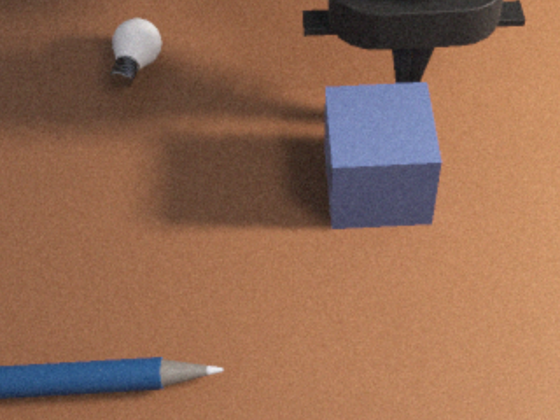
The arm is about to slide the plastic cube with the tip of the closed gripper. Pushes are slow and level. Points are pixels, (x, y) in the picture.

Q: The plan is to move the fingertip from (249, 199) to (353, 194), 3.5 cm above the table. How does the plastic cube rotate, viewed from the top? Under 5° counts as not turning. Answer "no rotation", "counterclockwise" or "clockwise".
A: counterclockwise
